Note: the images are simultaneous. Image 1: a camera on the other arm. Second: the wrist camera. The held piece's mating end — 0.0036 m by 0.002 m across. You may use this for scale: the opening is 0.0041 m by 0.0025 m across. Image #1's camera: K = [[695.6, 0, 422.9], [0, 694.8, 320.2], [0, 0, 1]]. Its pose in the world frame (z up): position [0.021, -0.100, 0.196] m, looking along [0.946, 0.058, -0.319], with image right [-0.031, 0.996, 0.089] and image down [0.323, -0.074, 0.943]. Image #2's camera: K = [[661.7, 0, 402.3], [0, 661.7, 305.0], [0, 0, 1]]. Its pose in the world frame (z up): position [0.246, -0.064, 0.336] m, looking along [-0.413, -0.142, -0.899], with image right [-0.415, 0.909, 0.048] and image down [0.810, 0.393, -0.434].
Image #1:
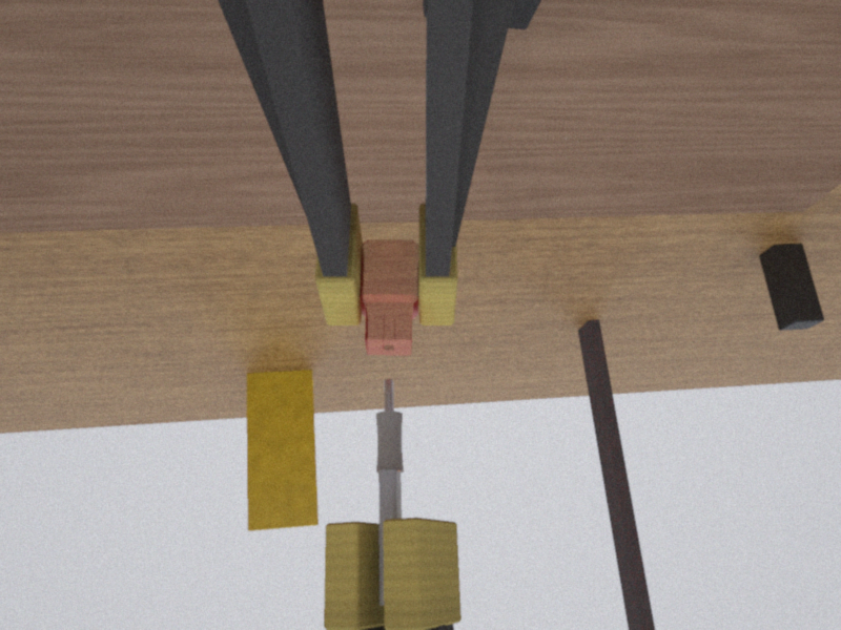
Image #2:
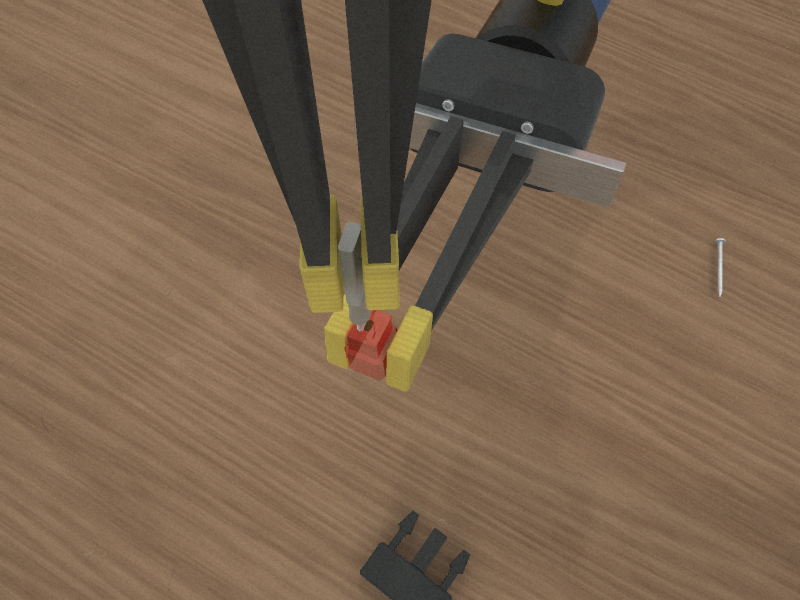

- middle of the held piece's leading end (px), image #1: (388, 380)
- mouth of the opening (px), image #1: (388, 347)
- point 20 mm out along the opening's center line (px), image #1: (386, 436)
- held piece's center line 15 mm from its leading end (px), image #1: (389, 446)
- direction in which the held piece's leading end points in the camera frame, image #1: [-0.03, -0.94, 0.33]
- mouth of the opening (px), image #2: (368, 325)
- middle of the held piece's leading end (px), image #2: (361, 326)
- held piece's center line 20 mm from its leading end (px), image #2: (357, 293)
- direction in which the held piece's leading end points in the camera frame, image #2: [0.00, 0.47, 0.88]
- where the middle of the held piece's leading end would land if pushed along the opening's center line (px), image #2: (363, 336)
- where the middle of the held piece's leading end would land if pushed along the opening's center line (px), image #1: (389, 352)
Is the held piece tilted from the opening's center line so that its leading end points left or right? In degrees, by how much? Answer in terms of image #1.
2° left
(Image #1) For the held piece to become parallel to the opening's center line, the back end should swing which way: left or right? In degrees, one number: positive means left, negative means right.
+2
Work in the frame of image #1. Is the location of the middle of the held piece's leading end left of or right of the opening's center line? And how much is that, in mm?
0 mm
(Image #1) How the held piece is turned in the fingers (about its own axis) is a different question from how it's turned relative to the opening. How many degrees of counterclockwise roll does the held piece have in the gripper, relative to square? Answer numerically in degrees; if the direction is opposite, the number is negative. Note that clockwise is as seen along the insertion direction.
-18
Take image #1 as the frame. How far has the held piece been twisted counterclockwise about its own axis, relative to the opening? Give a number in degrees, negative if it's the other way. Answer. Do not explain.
+10
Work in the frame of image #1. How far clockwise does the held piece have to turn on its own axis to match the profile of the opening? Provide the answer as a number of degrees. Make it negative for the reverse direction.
+10
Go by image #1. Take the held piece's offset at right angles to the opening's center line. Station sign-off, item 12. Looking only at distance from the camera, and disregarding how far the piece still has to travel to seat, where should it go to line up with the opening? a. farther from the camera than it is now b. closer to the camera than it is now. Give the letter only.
b
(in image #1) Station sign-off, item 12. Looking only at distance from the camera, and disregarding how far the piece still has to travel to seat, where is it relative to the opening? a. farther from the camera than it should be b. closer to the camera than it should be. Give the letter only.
a
